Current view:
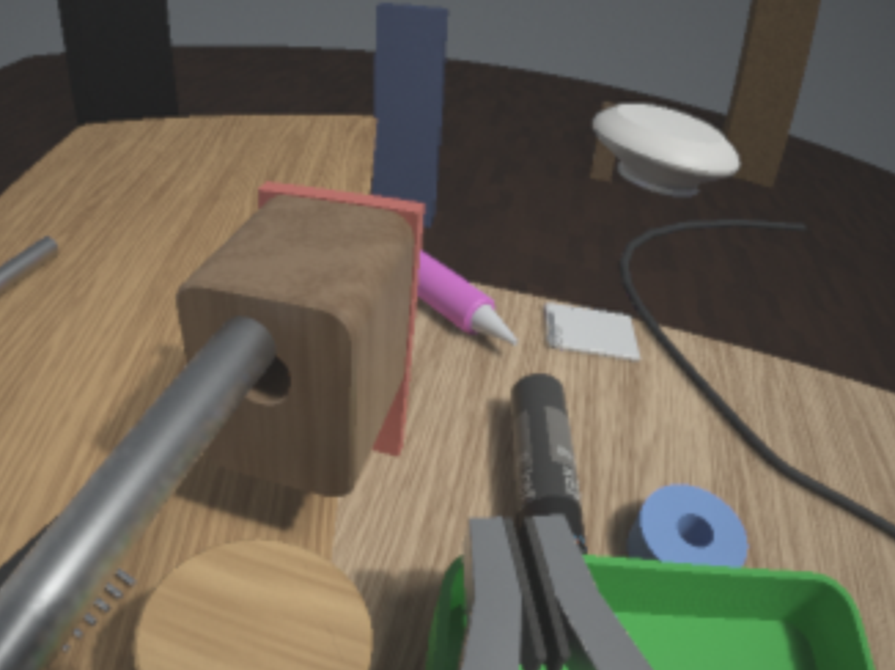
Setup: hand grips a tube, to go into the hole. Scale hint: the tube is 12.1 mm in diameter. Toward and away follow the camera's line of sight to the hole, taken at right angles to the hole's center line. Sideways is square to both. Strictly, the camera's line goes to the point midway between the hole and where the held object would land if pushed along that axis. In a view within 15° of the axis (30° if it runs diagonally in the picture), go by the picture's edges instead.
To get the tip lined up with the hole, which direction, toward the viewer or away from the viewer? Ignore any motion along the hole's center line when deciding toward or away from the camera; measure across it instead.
Away
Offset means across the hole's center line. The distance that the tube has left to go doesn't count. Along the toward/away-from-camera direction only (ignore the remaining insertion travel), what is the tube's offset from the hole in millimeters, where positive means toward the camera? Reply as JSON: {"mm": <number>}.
{"mm": 9}
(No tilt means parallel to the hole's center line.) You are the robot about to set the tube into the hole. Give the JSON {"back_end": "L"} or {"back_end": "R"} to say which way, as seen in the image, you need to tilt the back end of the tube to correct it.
{"back_end": "R"}
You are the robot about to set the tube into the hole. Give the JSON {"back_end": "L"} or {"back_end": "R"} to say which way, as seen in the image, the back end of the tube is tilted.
{"back_end": "L"}
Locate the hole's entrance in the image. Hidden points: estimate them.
[256, 374]
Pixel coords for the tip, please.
[248, 342]
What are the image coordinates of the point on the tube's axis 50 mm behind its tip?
[96, 531]
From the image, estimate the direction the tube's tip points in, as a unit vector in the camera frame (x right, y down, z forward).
[0.38, -0.64, 0.66]
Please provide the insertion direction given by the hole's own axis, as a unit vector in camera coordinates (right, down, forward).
[0.34, -0.66, 0.67]
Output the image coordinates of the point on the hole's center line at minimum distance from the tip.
[251, 381]
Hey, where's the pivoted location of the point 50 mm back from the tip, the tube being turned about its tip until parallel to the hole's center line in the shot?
[107, 536]
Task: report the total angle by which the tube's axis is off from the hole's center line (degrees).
2 degrees
